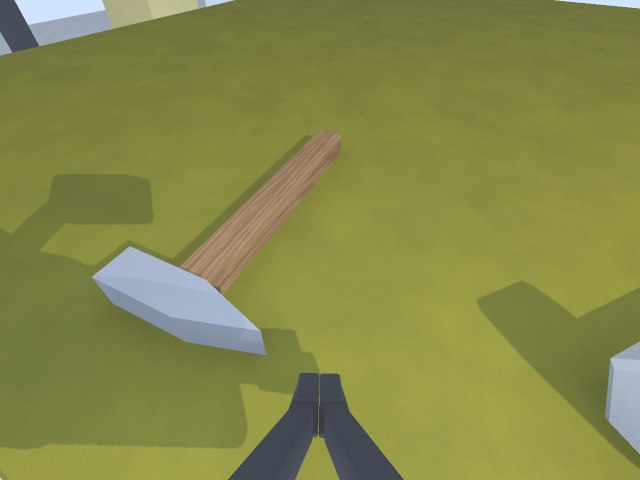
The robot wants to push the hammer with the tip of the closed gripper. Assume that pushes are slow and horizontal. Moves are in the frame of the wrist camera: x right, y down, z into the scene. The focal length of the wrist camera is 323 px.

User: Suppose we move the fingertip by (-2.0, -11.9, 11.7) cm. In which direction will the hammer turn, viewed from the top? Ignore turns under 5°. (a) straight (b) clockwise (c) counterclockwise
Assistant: c
